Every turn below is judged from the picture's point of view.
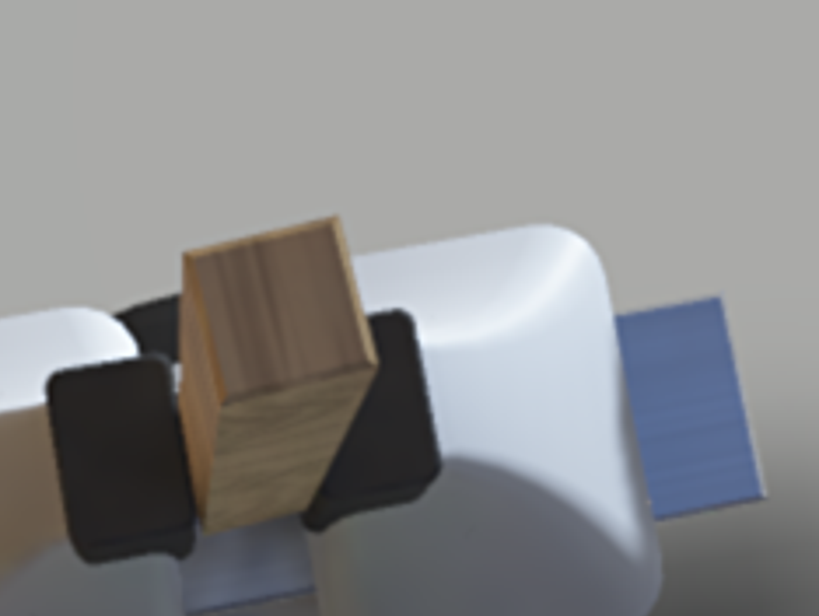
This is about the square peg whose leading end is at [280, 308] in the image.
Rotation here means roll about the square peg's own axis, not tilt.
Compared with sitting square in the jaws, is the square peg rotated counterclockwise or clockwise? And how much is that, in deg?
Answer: 4° counterclockwise
